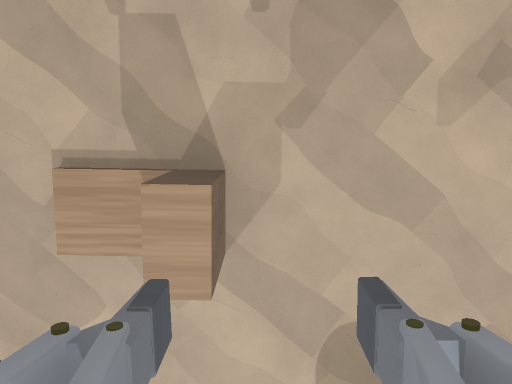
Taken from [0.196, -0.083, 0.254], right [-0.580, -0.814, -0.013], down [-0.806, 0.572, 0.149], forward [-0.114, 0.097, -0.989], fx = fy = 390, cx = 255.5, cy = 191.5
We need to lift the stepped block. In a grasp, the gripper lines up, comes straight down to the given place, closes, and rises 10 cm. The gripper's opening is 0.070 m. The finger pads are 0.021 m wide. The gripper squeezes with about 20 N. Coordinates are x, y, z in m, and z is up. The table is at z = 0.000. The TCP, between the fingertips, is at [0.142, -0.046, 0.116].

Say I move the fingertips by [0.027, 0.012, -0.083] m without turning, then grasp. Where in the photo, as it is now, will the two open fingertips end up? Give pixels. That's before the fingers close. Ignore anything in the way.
[158, 221] and [278, 219]

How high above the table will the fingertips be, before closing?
0.033 m

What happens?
It's held firmly, and lifts cleanly.

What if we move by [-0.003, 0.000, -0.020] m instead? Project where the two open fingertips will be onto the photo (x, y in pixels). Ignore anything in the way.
[186, 294] and [349, 292]

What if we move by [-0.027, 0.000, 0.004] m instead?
[211, 369] and [399, 368]
